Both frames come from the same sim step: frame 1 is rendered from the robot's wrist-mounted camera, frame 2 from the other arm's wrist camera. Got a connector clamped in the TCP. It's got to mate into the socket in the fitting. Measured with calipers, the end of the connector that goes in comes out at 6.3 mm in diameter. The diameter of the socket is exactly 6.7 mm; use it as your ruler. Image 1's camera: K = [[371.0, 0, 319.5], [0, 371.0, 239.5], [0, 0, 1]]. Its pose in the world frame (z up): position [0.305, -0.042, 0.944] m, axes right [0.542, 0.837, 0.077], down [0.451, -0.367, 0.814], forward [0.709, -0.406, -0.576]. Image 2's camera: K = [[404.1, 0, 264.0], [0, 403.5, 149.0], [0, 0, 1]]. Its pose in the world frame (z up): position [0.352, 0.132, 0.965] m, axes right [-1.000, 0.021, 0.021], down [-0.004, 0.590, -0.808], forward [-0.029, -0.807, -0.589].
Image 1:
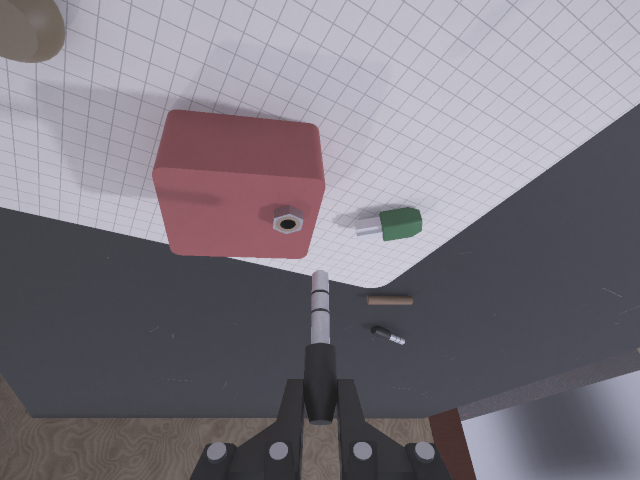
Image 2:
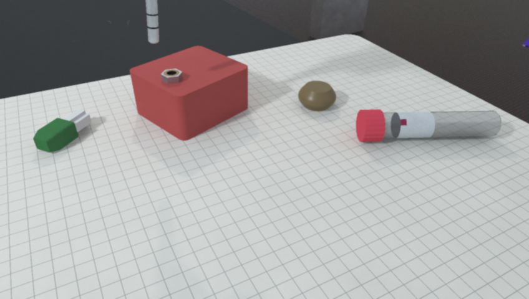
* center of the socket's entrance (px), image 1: x=287, y=224
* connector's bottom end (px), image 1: x=320, y=273
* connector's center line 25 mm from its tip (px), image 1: x=320, y=334
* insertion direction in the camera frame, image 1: [-0.08, -0.81, 0.58]
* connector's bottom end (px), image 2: x=153, y=42
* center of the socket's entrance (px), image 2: x=171, y=72
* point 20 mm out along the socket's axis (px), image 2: x=167, y=43
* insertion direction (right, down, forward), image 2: [-0.02, 0.81, 0.59]
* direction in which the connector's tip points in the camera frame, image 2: [-0.10, 0.83, 0.55]
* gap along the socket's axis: 24.8 mm
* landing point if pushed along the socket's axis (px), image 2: x=159, y=79
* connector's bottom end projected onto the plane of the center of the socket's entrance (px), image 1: x=315, y=222
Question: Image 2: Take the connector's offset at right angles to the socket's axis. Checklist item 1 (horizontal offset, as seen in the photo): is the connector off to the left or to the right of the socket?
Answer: Left
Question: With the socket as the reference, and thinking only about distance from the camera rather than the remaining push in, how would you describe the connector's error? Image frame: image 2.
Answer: Closer to the camera than the target
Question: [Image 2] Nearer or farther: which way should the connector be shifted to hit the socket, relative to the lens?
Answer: Farther
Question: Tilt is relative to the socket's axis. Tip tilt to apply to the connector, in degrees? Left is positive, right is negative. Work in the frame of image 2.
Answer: -5°
